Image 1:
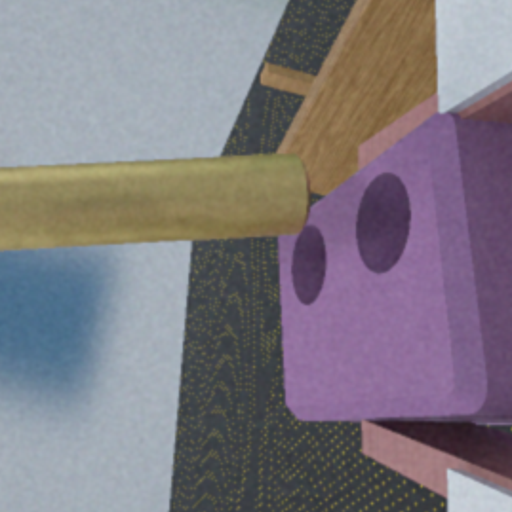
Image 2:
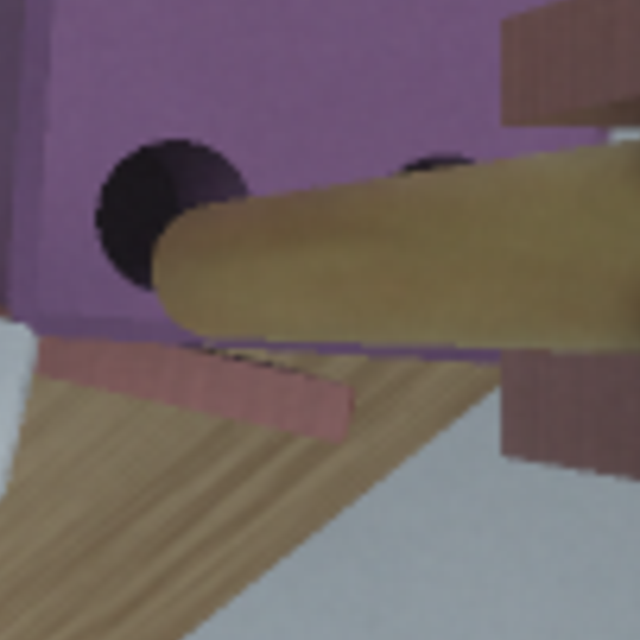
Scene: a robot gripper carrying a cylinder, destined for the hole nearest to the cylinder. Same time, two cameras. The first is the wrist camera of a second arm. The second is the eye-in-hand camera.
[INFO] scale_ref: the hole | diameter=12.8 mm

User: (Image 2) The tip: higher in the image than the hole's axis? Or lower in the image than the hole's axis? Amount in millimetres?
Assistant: lower, 3.8 mm
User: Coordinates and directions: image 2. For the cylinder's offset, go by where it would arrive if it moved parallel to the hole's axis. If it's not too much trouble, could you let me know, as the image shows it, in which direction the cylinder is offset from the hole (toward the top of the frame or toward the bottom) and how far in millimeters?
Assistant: Toward the bottom of the frame, 3.8 mm
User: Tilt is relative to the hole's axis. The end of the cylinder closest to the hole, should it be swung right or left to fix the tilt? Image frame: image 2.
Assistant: It should be swung right.
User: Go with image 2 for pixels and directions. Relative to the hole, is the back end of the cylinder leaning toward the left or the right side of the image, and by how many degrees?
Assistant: Toward the right side, 8 degrees
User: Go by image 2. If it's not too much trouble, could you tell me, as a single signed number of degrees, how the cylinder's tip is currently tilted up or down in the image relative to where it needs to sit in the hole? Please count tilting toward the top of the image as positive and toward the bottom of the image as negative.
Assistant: -4°
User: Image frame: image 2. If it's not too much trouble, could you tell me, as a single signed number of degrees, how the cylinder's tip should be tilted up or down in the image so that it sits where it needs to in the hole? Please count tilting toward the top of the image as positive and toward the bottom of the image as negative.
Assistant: +4°
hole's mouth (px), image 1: (381, 223)
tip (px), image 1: (299, 193)
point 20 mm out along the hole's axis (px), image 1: (227, 212)
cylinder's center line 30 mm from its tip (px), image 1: (61, 206)
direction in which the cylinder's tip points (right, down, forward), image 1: [1.00, -0.06, 0.05]
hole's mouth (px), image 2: (174, 217)
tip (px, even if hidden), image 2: (215, 271)
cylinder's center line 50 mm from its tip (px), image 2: (516, 253)
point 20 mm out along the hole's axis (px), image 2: (224, 226)
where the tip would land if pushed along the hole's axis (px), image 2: (190, 264)
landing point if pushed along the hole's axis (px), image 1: (372, 199)
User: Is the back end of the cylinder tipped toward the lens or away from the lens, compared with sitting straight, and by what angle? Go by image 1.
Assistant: Away from the lens, 5°
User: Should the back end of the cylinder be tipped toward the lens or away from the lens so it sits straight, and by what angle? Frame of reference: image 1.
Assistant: Toward the lens, 5°
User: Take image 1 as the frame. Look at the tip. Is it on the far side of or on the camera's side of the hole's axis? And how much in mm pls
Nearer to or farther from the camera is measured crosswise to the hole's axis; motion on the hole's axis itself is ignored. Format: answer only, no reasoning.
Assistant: far side, 2.7 mm
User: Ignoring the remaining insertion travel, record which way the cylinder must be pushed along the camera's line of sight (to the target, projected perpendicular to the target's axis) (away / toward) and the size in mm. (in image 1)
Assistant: Toward, 2.7 mm
